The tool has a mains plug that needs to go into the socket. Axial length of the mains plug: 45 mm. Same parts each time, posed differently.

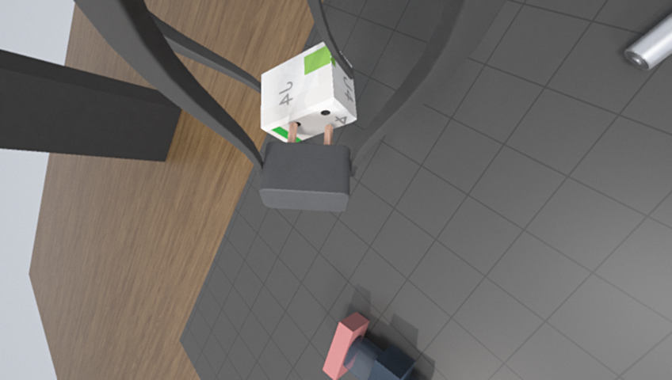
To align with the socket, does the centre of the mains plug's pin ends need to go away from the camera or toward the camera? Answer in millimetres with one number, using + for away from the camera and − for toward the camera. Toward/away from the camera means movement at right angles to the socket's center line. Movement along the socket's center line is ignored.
-2.3
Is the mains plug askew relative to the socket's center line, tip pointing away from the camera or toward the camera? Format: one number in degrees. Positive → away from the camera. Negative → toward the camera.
6.4
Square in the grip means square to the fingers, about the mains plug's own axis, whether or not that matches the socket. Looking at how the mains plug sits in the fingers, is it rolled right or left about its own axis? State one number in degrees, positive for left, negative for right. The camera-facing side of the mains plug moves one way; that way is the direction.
-0.2
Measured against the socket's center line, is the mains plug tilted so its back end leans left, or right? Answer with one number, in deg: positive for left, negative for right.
6.0
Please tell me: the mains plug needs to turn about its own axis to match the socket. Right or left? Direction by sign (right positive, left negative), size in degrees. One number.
-34.5

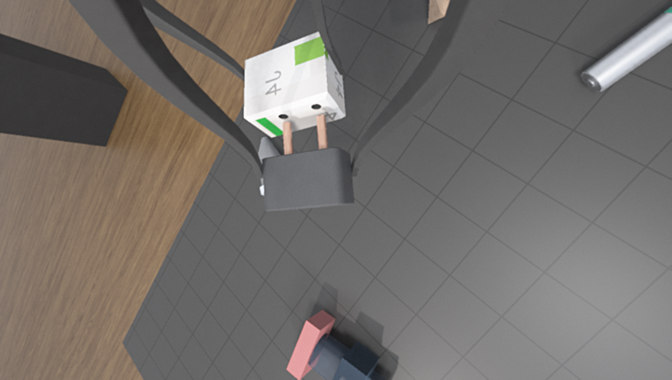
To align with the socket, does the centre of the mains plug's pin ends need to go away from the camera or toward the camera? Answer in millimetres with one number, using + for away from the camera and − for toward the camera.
0.5
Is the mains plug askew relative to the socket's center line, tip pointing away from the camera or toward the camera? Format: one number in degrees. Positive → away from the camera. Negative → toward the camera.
-13.0
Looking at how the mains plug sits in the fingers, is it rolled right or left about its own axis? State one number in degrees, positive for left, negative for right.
23.3
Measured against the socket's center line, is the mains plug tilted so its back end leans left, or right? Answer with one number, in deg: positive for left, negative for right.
-2.2
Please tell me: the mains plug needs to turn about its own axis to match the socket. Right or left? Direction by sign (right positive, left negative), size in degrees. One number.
-2.0

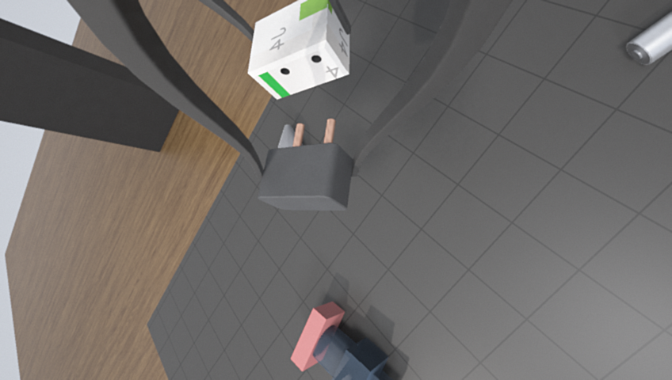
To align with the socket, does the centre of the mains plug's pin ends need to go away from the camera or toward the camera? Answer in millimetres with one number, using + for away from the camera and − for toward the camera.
-13.9
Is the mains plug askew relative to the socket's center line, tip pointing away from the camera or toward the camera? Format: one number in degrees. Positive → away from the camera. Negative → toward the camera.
-4.2
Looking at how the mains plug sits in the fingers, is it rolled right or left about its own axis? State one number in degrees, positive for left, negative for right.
31.2
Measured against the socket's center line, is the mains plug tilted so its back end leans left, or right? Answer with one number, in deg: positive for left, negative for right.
5.9
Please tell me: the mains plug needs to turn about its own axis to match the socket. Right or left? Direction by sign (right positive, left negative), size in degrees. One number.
-0.7

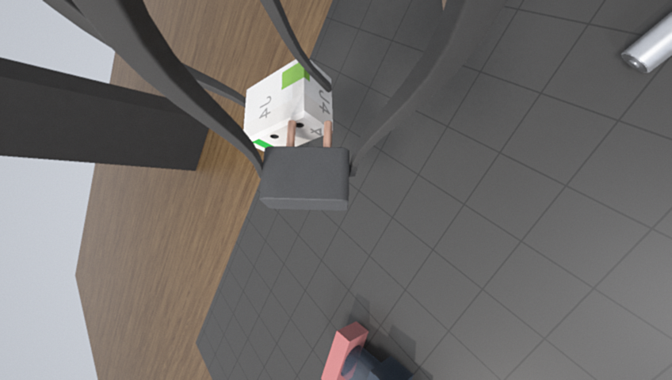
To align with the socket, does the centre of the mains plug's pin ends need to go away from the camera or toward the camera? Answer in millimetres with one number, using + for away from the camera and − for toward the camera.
11.6
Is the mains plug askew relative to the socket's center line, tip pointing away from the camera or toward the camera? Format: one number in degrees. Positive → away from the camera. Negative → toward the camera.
-5.0
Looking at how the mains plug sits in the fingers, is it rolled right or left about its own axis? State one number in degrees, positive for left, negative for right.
4.5
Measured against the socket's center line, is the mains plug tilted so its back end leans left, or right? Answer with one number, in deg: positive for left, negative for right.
3.0
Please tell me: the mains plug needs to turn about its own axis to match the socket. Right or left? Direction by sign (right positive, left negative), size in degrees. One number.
-35.0

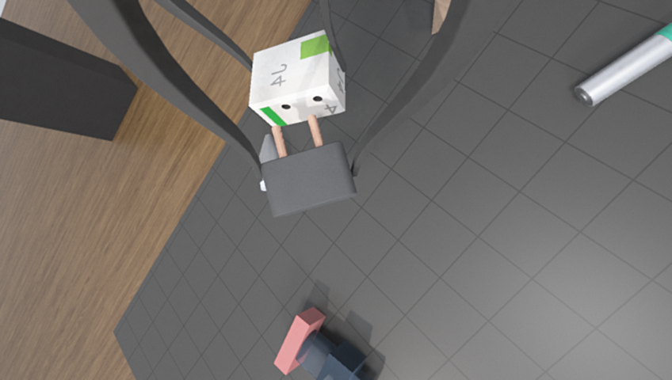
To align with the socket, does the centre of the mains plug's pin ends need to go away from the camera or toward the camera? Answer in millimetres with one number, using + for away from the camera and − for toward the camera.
5.1
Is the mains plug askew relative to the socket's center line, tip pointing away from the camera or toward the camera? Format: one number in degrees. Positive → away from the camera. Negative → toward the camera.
-11.3
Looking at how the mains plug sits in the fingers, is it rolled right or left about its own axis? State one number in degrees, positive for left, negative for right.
7.7
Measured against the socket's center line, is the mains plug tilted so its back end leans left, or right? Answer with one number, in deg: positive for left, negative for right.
-17.2
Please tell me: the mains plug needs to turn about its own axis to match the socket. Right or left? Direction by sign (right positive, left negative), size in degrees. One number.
-15.9

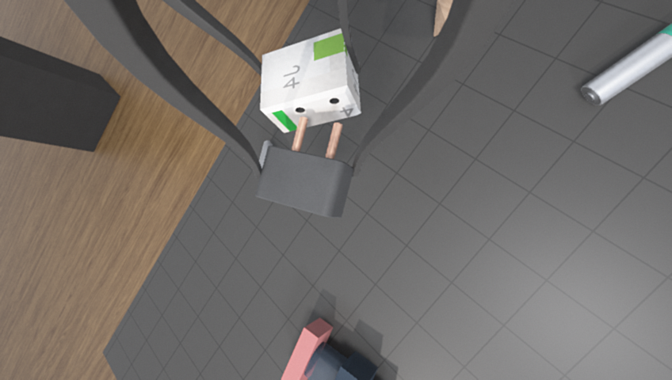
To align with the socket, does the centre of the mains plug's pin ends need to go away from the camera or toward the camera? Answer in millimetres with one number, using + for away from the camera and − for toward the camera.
0.8
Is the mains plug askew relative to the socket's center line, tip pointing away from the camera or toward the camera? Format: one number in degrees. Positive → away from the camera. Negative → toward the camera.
-19.6
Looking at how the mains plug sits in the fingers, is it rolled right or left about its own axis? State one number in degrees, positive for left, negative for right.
23.2
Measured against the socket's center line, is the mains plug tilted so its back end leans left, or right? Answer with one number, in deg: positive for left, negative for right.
16.4
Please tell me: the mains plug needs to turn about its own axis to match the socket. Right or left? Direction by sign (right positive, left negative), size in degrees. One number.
-2.8

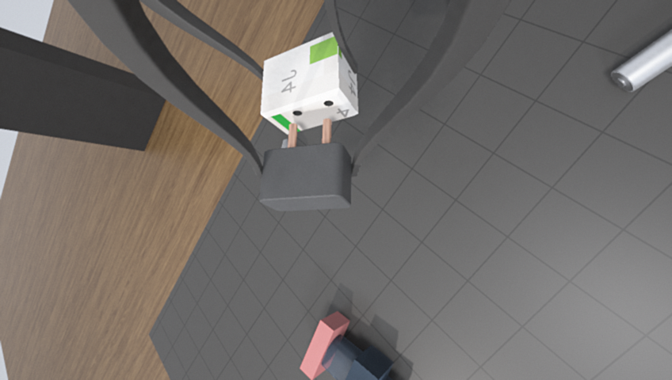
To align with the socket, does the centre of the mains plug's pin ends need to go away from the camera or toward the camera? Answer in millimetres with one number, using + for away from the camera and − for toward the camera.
-1.7
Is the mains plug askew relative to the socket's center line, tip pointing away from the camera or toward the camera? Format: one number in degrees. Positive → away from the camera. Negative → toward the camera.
-1.7
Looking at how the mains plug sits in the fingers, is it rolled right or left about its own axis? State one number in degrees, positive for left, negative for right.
20.5
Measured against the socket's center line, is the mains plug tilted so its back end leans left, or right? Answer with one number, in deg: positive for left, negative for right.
2.2
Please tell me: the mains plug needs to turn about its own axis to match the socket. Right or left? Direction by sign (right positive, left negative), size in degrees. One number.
-9.5
